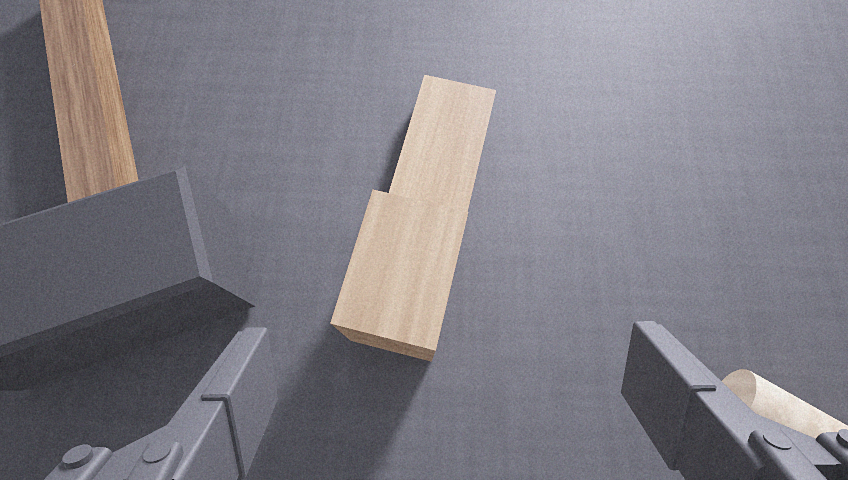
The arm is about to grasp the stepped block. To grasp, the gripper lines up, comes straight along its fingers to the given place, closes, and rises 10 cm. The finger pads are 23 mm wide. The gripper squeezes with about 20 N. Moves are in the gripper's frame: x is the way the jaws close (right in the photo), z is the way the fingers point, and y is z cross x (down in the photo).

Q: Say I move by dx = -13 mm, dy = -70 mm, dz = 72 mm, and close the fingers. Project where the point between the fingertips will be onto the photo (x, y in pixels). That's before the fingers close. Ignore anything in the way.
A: (408, 103)

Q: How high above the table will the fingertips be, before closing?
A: 64 mm

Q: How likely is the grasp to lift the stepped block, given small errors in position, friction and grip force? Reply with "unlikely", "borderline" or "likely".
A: unlikely

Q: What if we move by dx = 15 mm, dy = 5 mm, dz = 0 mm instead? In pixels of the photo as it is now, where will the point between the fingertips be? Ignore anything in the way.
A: (497, 373)

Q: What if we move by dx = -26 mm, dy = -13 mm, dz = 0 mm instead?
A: (361, 326)

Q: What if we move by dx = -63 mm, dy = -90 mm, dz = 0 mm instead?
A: (184, 37)

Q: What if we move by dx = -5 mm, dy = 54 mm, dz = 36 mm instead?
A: (430, 417)

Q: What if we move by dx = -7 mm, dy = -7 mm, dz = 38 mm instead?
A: (424, 284)

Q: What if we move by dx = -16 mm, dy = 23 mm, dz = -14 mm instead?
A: (400, 457)

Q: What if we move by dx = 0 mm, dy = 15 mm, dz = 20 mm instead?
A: (446, 363)

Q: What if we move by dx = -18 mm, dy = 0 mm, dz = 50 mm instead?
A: (397, 287)
